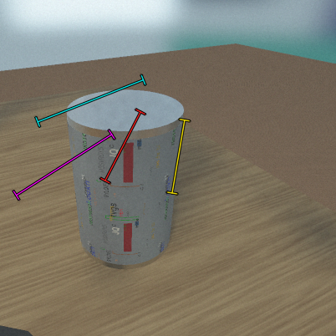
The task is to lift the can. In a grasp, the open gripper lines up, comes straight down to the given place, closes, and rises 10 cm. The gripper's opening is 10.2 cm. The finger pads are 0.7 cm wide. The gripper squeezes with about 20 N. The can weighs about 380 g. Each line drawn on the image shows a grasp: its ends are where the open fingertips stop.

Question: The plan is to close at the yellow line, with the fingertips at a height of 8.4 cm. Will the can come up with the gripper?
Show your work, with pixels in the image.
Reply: Open fingertips: (172, 193) and (184, 120)
Way in: clear.
The fingers overlap it by 2.6 cm from their tips.
They meet a corner or a slope.
That's too steep for friction to hold.
Answer: No
